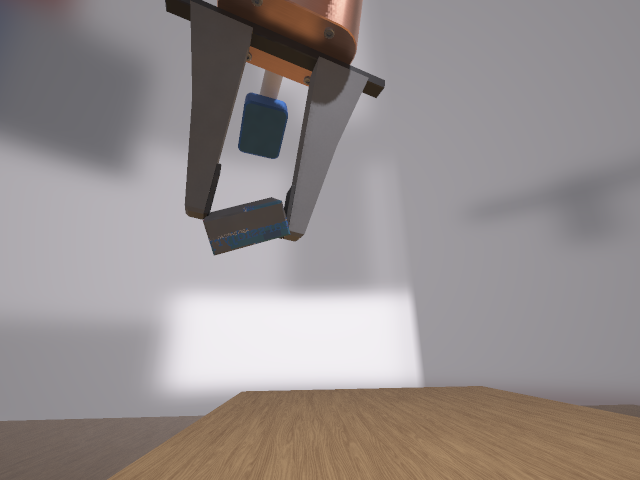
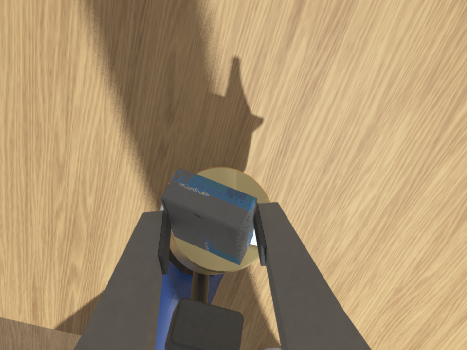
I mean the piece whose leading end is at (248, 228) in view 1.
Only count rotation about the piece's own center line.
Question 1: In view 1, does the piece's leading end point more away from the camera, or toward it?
Toward

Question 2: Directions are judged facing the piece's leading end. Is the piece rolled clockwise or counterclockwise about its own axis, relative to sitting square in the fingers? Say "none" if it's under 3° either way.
Counterclockwise

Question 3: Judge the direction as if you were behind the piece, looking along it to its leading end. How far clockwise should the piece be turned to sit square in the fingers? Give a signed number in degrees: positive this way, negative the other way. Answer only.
-29
